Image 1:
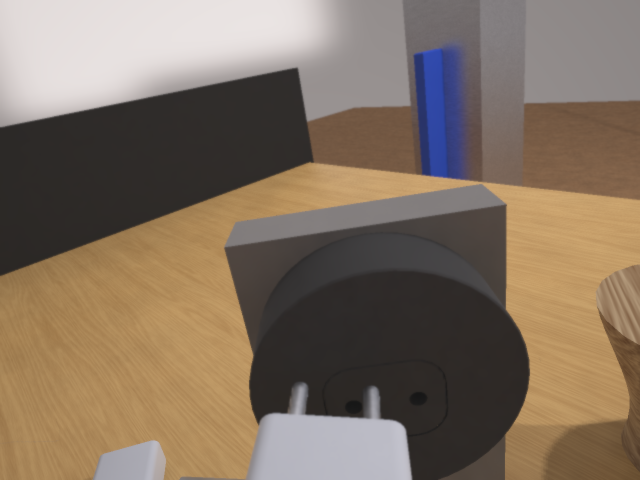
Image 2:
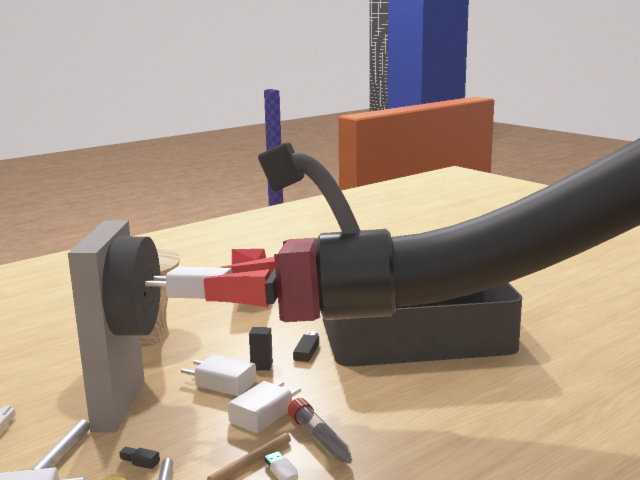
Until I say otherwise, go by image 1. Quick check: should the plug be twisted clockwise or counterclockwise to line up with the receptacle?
counterclockwise
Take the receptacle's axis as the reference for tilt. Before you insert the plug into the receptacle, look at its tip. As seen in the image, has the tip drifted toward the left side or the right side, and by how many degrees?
The right side, 5 degrees
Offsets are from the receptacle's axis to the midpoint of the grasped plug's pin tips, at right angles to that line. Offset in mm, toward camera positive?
13 mm
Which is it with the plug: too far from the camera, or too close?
Too close to the camera, 13 mm.
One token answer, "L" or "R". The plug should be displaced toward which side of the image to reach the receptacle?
R
